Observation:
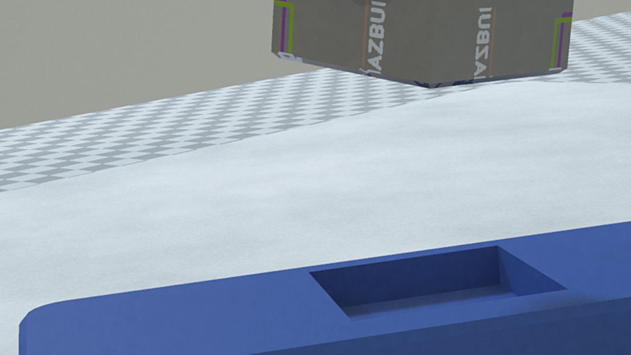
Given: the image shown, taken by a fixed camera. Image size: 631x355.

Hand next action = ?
Swing the held workpiece's top 9° left and 2° to the far side, pivoting on its lower end. Roll it 34° clockwise, as seen from its top. Shift the held workpiece 0.9 mm left and 5.0 mm to the far side. Then push it straight in.

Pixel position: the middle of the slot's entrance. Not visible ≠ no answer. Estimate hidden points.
(430, 280)

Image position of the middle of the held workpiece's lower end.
(419, 65)

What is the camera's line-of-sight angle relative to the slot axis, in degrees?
76

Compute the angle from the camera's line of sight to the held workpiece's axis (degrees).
82

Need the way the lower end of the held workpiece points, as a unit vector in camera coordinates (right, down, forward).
[-0.06, 0.97, 0.22]

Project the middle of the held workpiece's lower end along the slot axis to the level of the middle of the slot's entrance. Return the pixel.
(437, 288)
